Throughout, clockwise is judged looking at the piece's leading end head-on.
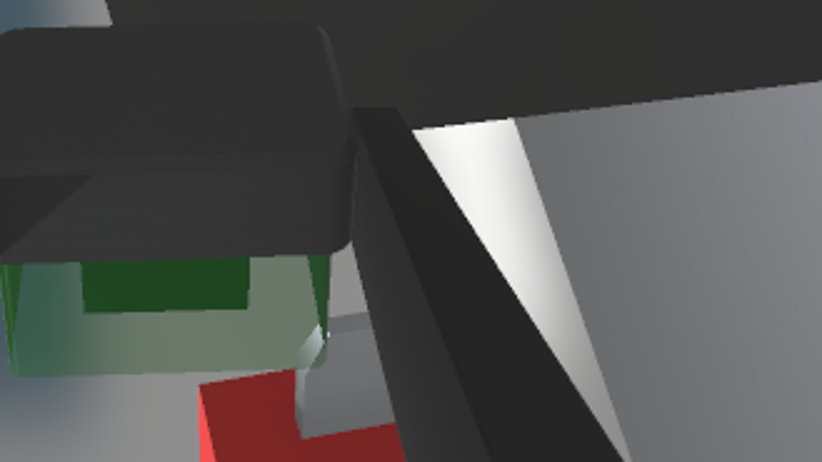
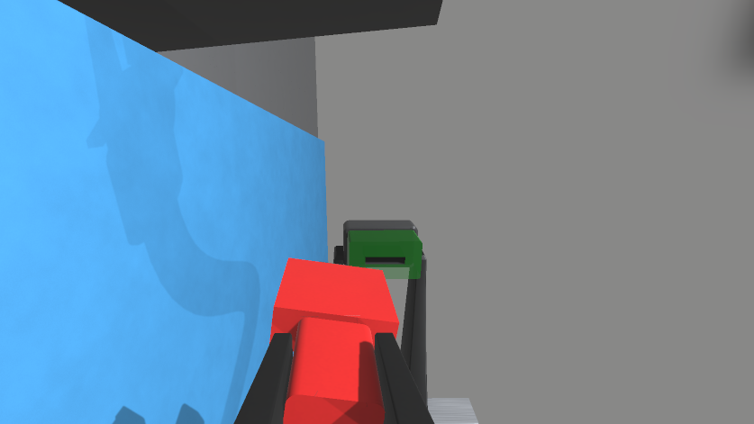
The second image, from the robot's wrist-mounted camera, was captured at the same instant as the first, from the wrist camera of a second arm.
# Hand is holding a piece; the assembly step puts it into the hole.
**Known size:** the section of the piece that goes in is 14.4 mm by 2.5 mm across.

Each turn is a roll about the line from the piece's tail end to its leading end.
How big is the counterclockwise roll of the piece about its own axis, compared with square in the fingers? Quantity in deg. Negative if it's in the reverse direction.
9
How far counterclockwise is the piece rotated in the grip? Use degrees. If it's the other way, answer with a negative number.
9
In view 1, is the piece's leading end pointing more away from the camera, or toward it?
toward
